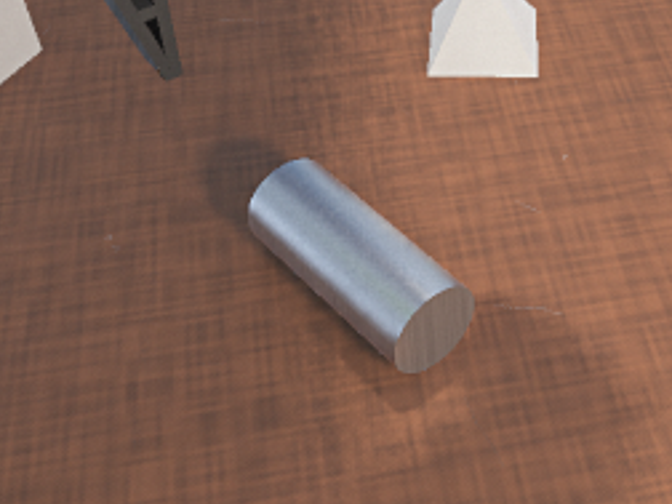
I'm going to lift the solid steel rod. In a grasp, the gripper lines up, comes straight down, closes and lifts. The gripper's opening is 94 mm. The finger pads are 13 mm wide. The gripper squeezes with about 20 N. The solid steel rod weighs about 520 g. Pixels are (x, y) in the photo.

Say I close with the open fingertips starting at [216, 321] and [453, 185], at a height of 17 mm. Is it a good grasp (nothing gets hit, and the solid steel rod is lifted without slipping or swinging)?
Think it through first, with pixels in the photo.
Way in: clear.
The fingers overlap it by 16 mm from their tips.
Width at the pads: 33 mm
Once gripped, the pads press on it about 5° from head-on.
Weight: about 520 g
Center of mass: [358, 261], 8 mm horizontally from the middle of where it's gripped
The pads can hold that.
Answer: Yes.
